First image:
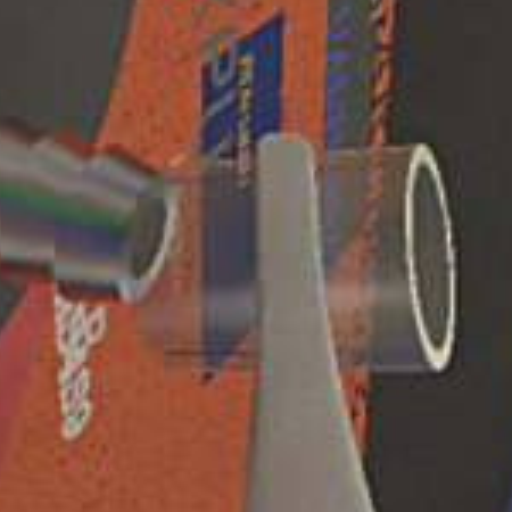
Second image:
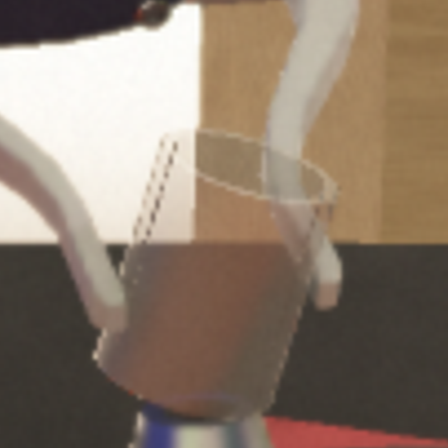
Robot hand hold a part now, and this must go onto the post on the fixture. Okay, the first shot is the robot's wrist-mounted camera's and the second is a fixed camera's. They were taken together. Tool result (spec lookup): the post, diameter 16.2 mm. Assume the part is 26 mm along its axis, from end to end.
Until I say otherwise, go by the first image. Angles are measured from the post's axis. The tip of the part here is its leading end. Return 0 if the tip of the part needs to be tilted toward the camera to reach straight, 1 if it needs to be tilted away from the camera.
0
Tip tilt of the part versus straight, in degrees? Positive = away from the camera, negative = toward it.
+7°
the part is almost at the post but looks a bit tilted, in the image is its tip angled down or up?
its tip is angled down.
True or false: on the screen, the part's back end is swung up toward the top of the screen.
True
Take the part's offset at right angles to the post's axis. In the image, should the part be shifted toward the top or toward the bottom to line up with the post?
Toward the top
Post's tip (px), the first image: (148, 238)
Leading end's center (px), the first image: (173, 266)
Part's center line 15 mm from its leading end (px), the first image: (319, 259)
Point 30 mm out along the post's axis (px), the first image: (447, 328)
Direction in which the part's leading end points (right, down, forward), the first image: [-0.94, 0.12, 0.33]
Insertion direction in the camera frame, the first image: [-0.93, -0.21, 0.31]
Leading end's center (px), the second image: (183, 380)
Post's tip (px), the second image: (199, 410)
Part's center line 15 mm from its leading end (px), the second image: (222, 255)
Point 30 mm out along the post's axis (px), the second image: (189, 140)
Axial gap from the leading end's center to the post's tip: 3 mm
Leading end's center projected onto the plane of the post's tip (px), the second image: (184, 408)
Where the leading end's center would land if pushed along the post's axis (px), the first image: (144, 257)
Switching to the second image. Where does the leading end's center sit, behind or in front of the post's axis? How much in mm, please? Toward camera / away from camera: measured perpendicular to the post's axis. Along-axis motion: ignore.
Behind, 1 mm
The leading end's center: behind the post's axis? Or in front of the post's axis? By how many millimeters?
Behind, 1 mm
